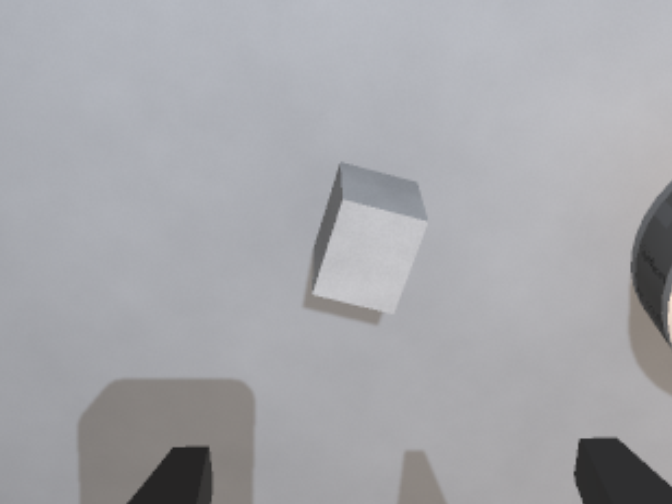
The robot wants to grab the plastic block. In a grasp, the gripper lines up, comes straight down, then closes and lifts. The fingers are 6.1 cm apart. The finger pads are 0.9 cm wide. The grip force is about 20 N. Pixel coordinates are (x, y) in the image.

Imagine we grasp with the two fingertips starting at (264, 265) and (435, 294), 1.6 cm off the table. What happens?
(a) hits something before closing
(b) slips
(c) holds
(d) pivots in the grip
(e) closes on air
c
